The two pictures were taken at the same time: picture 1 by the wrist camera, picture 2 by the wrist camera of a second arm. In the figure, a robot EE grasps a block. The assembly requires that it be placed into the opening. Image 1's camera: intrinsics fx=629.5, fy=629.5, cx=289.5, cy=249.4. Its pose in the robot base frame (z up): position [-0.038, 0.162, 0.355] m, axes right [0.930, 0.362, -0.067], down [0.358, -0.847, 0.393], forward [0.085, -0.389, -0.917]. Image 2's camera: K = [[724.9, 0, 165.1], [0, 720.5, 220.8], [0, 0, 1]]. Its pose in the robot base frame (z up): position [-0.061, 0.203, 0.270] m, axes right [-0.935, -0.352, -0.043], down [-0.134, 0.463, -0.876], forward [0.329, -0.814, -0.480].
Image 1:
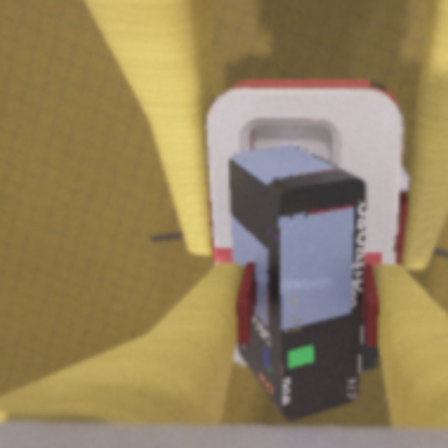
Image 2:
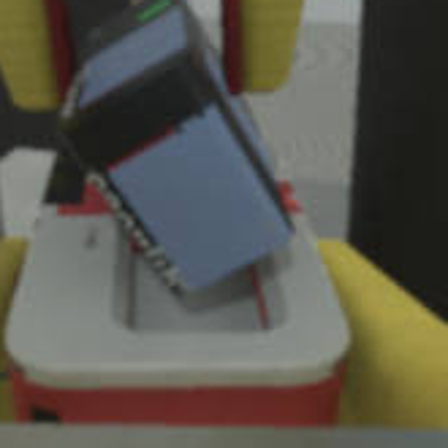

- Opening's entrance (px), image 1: [291, 236]
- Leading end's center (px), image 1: [269, 256]
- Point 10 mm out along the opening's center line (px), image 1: [286, 253]
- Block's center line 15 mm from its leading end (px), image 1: [296, 281]
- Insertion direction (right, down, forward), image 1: [0.11, -0.39, 0.91]
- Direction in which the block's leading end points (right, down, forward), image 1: [-0.42, -0.37, 0.83]
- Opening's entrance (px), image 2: [190, 224]
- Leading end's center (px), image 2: [218, 185]
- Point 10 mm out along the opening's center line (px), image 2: [191, 168]
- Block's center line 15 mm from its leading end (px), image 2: [170, 111]
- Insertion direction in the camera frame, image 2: [0.00, 0.88, 0.48]
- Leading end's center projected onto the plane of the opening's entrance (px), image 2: [216, 215]
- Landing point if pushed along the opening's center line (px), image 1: [272, 247]
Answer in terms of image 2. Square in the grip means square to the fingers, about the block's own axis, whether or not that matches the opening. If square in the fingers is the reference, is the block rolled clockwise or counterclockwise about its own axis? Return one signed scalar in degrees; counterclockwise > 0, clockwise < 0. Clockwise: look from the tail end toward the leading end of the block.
0
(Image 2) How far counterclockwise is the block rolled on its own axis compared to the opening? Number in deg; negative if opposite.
0
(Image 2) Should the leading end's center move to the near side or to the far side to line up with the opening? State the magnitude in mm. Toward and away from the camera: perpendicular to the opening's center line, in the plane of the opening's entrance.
3 mm to the near side
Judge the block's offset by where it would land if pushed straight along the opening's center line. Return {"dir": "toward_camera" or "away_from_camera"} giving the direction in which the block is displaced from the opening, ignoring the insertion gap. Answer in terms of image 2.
{"dir": "away_from_camera"}
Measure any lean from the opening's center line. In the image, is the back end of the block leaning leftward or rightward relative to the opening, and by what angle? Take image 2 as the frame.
Leftward, 31°
